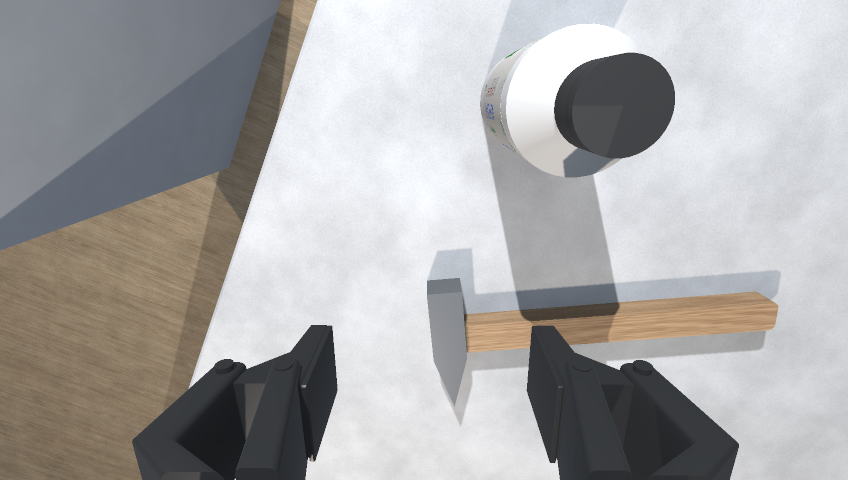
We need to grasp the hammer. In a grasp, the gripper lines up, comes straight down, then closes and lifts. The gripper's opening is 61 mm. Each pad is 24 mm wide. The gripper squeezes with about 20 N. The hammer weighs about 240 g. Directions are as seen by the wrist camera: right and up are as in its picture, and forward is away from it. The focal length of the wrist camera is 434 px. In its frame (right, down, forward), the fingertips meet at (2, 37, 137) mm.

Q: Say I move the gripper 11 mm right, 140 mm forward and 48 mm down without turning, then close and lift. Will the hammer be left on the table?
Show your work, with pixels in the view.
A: Open fingertips: (397, 373) and (493, 373)
Their height above the table: 15 mm
Way in: clear.
The fingers overlap it by 6 mm from their tips.
Width at the pads: 18 mm
Once gripped, the pads press on it about 15° from head-on.
Weight: about 240 g
Center of mass: (469, 331), 29 mm horizontally from the middle of where it's gripped
The pads can hold that.
Answer: No
